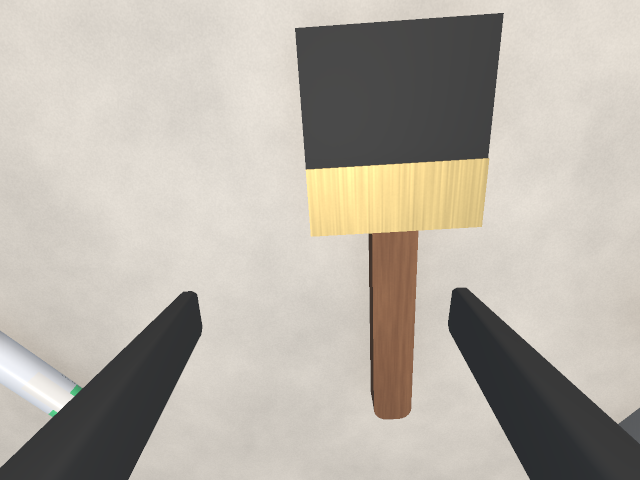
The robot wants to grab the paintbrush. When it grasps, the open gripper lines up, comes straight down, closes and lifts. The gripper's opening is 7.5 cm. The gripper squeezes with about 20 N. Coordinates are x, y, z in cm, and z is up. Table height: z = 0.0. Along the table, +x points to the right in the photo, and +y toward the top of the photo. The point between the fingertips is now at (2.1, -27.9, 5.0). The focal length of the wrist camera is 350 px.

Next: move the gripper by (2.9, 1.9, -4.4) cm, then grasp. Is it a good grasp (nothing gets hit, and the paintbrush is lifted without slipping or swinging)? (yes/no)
yes

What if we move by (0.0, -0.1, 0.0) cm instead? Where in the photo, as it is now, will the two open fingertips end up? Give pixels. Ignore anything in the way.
(200, 313) and (449, 310)

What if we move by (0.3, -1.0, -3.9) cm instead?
(241, 280) and (422, 277)

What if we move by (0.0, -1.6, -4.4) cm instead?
(237, 287) and (410, 284)
